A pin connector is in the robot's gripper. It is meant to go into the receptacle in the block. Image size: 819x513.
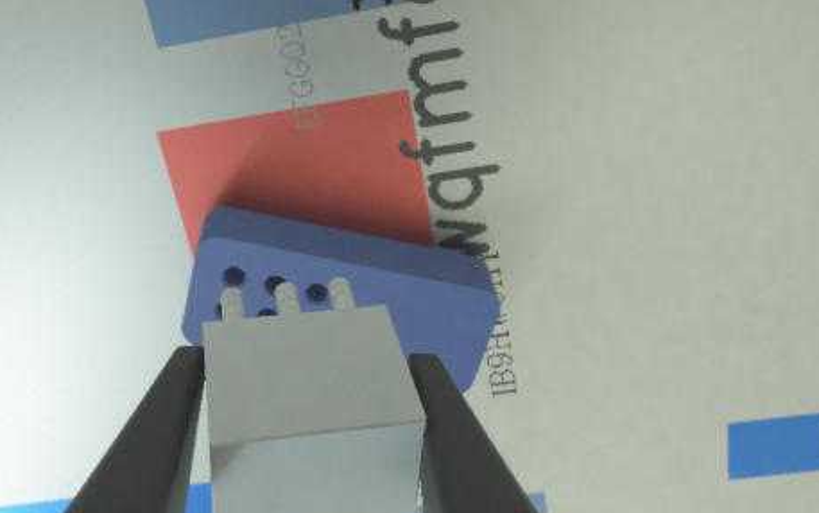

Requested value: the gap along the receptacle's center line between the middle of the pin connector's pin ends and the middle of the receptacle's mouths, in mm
25.4 mm

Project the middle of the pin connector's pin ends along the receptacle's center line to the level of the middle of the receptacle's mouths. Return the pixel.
(290, 215)

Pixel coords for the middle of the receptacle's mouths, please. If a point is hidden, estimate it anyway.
(271, 302)

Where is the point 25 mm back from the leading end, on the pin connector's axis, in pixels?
(314, 463)

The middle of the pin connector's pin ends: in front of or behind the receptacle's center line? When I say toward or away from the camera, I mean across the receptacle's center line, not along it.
in front

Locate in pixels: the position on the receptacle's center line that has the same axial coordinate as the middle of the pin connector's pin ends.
(263, 410)

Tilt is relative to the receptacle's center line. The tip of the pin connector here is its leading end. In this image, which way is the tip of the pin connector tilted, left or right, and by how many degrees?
Left, 10.3 degrees

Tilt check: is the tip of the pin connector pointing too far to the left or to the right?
left

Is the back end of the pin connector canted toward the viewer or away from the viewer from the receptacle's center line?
away

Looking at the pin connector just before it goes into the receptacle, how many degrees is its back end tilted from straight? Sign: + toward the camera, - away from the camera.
-2.7°

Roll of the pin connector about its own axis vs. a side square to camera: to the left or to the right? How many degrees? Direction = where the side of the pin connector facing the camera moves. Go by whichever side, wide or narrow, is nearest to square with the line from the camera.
right, 8.6°

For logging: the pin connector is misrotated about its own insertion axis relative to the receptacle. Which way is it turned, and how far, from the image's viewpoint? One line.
counterclockwise 11.6 degrees

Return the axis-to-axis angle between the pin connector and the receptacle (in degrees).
10.6°
